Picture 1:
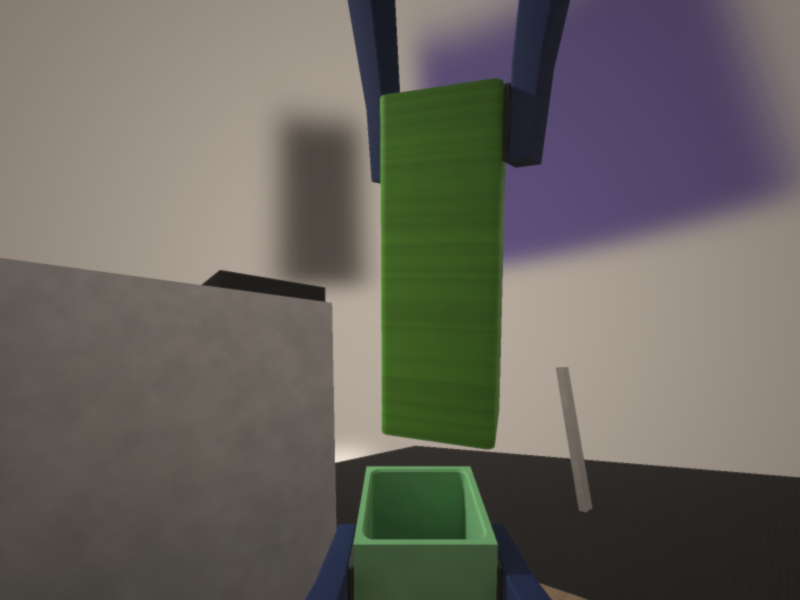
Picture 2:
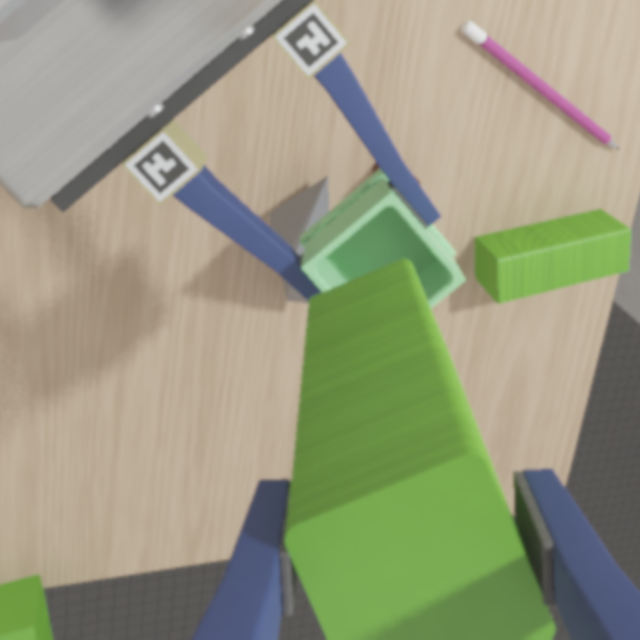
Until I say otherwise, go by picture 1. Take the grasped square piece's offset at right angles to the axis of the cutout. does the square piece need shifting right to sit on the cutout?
no
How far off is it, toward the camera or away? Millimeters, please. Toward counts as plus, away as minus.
-4.1 mm
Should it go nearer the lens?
Yes
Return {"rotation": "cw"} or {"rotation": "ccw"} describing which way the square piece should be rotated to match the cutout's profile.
{"rotation": "ccw"}
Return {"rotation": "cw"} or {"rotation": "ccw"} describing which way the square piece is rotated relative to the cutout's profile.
{"rotation": "cw"}
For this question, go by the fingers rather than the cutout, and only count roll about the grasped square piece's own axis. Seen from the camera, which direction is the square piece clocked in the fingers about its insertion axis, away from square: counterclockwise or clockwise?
counterclockwise
